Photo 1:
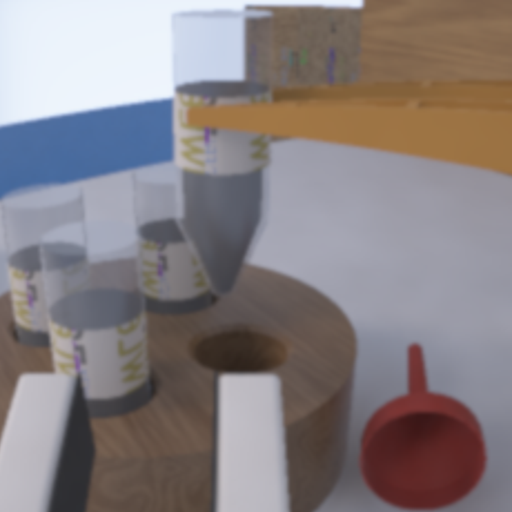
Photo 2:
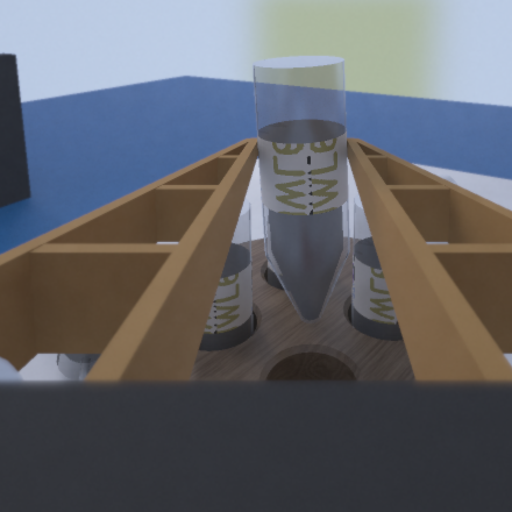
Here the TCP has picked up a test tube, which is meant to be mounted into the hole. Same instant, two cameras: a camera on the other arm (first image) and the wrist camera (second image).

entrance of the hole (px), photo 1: (240, 347)
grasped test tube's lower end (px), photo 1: (223, 291)
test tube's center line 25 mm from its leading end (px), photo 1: (222, 219)
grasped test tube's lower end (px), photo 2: (310, 316)
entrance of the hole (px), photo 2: (311, 380)
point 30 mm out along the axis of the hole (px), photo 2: (311, 300)
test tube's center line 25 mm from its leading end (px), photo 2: (307, 249)
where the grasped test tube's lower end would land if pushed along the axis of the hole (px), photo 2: (310, 367)
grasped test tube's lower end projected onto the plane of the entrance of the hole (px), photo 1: (223, 344)

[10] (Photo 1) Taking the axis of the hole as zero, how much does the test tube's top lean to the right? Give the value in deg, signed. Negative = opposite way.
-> 0

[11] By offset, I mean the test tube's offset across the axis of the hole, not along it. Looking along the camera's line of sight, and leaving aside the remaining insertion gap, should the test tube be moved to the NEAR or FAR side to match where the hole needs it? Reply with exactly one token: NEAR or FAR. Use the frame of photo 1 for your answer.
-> NEAR

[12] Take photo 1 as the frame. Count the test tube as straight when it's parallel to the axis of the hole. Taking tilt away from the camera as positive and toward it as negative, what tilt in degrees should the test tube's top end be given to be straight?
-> +3°

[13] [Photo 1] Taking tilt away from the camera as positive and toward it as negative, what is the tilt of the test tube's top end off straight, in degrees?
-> -3°

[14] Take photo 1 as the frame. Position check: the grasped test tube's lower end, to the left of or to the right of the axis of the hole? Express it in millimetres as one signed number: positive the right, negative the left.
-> -6

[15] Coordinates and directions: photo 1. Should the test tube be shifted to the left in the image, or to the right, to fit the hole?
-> It should be shifted to the right.

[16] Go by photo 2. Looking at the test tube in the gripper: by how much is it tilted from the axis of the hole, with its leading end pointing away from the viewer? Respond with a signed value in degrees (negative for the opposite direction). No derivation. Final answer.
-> 1

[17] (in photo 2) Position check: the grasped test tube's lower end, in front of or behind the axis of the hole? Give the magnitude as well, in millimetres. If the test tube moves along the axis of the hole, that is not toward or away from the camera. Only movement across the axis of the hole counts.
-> behind, 6 mm

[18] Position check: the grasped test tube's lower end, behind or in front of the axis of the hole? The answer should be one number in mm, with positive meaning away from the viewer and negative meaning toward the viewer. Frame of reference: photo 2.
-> 6
